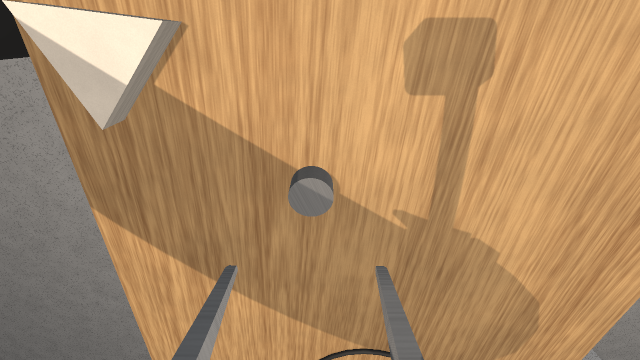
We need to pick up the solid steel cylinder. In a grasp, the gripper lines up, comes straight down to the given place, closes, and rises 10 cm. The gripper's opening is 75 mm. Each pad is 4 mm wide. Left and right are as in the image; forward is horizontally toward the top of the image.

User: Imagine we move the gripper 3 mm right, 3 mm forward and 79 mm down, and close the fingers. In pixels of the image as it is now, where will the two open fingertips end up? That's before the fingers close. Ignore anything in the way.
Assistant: (267, 188) and (362, 189)

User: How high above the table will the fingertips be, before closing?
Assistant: 8 mm

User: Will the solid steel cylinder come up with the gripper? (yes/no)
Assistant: yes
